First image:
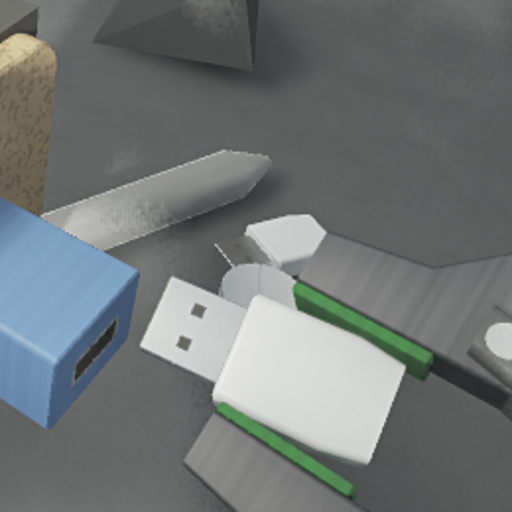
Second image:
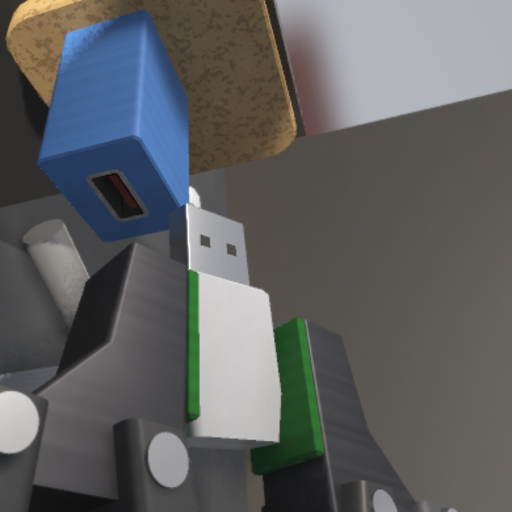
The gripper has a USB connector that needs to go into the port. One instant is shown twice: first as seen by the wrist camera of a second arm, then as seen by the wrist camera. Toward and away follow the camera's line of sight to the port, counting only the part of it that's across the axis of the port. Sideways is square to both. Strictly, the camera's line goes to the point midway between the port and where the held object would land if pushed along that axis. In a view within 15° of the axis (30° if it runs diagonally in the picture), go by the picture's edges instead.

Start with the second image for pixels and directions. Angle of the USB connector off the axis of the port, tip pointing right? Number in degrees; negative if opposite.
-2
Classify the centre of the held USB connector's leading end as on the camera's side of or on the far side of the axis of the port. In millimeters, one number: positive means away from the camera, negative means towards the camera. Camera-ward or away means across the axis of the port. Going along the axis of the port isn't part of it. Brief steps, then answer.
The second image: tip at (206, 218), port at (118, 196)
The first image: tip at (155, 313), port at (95, 350)
Let g be the gap along the axis, d the offset away from the second image's camera, and s the offset to the right in the second image
s ≈ 14.8 mm
In the second image it looks 2.3 mm out along the axis: 0.79 g + 0.61 d - 0.06 s = 2.3
In the first image it looks 5.1 mm out along the axis: 0.96 g + 0.23 d - 0.14 s = 5.1
Solving: g = 9.0 mm, d = -6.5 mm
Final answer: -6.5
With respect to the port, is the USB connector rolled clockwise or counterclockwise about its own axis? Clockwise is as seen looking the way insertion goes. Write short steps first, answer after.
Across its tip, its midline runs from (176, 207) to (234, 228)
Matched to the port, that would run from (195, 200) to (217, 235)
So it's rolled about 33° counterclockwise
Final answer: Counterclockwise
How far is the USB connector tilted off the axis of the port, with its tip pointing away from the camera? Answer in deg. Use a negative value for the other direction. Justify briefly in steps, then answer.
If it were straight, the USB connector would be seen about 54° from end-on
It's seen about 61° from end-on
Its tail end leans 61 - 54 = 7° away from the camera, so its tip points towards the camera
Final answer: -7
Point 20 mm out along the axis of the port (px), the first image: (205, 416)
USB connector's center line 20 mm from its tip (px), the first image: (289, 374)
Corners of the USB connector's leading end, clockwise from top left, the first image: (170, 274), (172, 281), (141, 351), (138, 346)
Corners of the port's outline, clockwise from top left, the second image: (90, 178), (116, 172), (145, 213), (120, 218)
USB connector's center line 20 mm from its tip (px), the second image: (215, 343)
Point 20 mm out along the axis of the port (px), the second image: (109, 299)
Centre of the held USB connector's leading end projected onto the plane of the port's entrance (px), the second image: (204, 176)
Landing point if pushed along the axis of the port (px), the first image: (105, 285)
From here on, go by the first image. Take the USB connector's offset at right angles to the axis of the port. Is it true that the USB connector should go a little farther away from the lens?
Yes
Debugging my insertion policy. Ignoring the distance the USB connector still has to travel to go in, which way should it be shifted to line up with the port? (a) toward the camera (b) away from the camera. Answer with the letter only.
b
